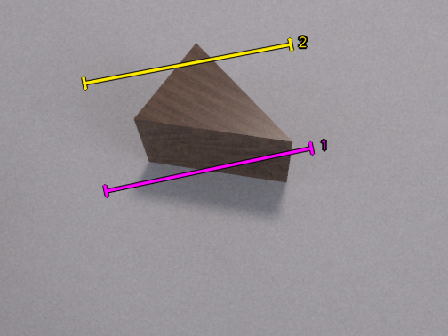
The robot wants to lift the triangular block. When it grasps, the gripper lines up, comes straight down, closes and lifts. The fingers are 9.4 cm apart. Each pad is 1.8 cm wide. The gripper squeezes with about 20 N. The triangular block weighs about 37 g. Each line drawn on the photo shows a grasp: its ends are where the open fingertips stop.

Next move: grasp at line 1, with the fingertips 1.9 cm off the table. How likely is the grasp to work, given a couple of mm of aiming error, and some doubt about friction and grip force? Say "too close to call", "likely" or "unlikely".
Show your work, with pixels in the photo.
Open fingertips: (105, 191) and (311, 148)
Way in: clear.
The fingers overlap it by 2.1 cm from their tips.
Width at the pads: 2.6 cm
Once gripped, the pads press on it about 20° from head-on.
Weight: about 37 g
Center of mass: (209, 122), 2.8 cm horizontally from the middle of where it's gripped
The pads can hold that.
Answer: likely
